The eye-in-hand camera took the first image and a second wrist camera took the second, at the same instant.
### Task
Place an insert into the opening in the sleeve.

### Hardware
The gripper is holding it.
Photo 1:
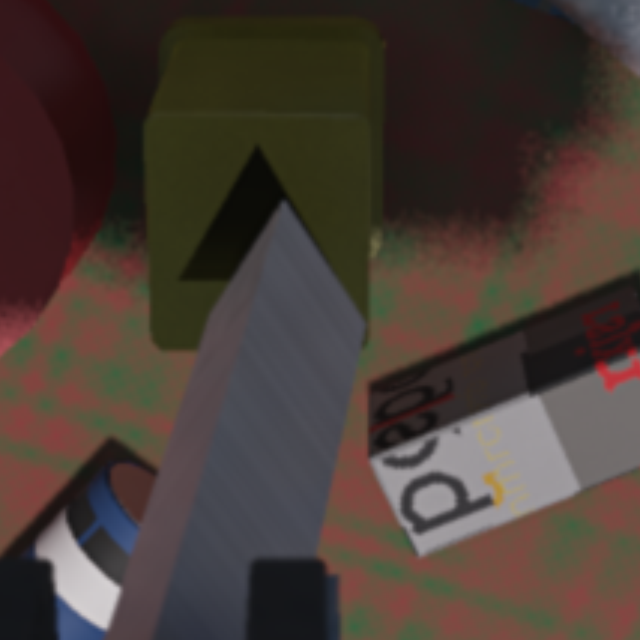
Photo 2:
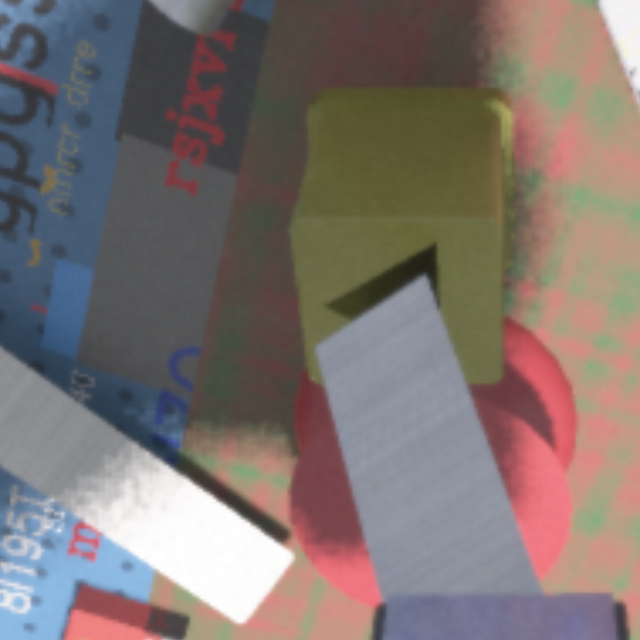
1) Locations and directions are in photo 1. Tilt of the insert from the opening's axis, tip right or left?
right
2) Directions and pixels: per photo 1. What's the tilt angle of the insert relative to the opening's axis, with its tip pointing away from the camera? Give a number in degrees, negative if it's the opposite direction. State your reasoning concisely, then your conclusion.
If it were straight, the insert would be seen about 19° from end-on
It's seen about 34° from end-on
Its rear end leans 34 - 19 = 15° away from the camera, so its tip points towards the camera
=> -15
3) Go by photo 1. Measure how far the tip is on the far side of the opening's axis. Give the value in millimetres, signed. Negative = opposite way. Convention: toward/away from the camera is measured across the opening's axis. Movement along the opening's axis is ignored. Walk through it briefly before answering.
Photo 1: tip at [287, 276], opening at [258, 236]
Photo 2: tip at [389, 333], opening at [400, 305]
Let g be the gap along the axis, d the offset away from photo 1's camera, and s the offset to the right in photo 1
s ≈ 4.1 mm
In photo 1 it looks 3.9 mm out along the axis: 0.3 g + 0.95 d - 0.03 s = 3.9
In photo 2 it looks 3.9 mm out along the axis: 0.46 g - 0.04 d - 0.89 s = 3.9
Solving: g = 16.3 mm, d = -0.9 mm
=> -0.9
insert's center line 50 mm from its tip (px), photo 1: [208, 558]
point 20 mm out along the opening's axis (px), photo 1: [249, 289]
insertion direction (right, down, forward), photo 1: [0.02, -0.40, 0.92]
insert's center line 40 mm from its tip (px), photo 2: [451, 524]
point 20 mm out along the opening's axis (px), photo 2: [392, 373]
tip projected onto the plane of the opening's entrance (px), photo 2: [396, 280]
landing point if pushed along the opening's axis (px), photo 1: [292, 233]
